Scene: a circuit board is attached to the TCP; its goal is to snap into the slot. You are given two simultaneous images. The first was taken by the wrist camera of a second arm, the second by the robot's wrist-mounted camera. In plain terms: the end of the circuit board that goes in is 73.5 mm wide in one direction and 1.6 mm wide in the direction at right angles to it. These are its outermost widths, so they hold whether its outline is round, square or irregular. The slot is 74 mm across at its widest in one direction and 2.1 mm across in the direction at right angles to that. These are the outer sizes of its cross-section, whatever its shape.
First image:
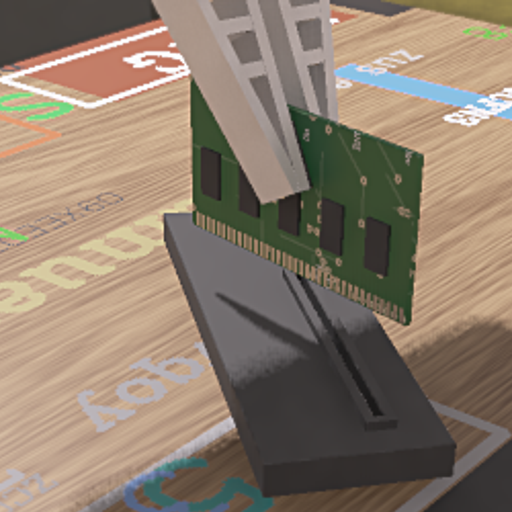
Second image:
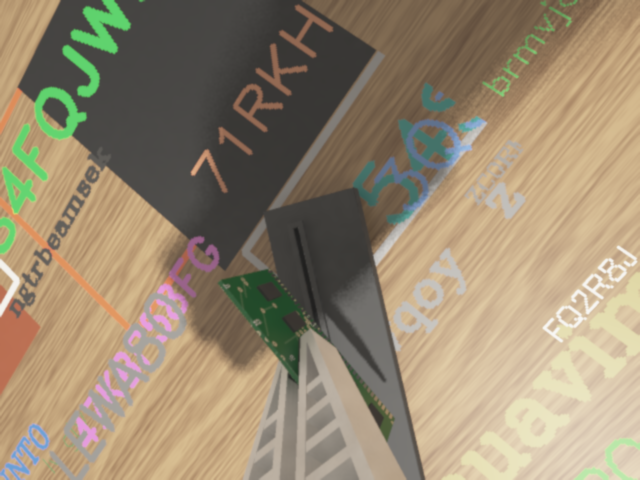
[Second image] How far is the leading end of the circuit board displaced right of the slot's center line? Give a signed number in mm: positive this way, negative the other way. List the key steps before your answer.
Leading end at (328, 341), slot at (315, 314)
Gap along the axis ≈ 13.0 mm
Pushed straight in, it lands at (337, 333)
Its miss has a component of 22.8 px right
Scale that way ≈ 2.31 px/mm
Offset = 22.8 / 2.31 = 9.9 mm
Answer: 9.9

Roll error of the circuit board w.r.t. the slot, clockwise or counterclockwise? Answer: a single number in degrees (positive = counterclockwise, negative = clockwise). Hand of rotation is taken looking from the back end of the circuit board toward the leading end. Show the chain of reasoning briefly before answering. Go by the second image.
Across its leading end, its midline runs from (271, 272) to (390, 416)
Matched to the slot, that would run from (308, 252) to (349, 432)
So it's rolled about 29° counterclockwise
Answer: 29

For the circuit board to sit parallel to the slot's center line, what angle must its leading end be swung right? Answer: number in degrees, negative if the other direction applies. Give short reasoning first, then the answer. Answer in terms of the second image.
Leading end at (328, 341)
30 mm back along its center line: (302, 365)
If it were straight, that would be at (302, 365)
The difference has a component of 0.4 px right
At about 2.96 px/mm, that's 0.4 / 2.96 = 0.1 mm
Its back end leans asin(0.1 / 30) = 0° that way
Answer: 0

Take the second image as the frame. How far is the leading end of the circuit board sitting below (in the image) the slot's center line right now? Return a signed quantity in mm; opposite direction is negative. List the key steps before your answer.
Leading end at (328, 341), slot at (315, 314)
Gap along the axis ≈ 13.0 mm
Pushed straight in, it lands at (337, 333)
Its miss has a component of 17.7 px down in the image
Scale that way ≈ 2.39 px/mm
Offset = 17.7 / 2.39 = 7.4 mm
Answer: 7.4
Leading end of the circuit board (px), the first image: (294, 271)
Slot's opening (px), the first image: (334, 335)
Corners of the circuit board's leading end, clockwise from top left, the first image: (196, 226), (201, 224), (405, 322), (400, 324)
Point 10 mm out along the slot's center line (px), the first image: (336, 297)
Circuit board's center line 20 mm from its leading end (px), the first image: (296, 190)
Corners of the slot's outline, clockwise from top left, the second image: (293, 231), (298, 230), (336, 398), (331, 399)
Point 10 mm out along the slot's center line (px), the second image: (307, 319)
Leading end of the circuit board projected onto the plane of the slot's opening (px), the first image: (292, 320)

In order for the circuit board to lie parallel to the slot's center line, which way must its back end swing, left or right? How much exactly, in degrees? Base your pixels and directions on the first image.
0 deg

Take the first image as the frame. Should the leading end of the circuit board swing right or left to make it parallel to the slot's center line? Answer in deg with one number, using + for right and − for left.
0

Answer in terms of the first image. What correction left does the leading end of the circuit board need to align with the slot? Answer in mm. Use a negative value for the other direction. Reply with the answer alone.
-10.1

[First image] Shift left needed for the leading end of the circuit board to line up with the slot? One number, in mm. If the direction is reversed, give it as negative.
-10.1
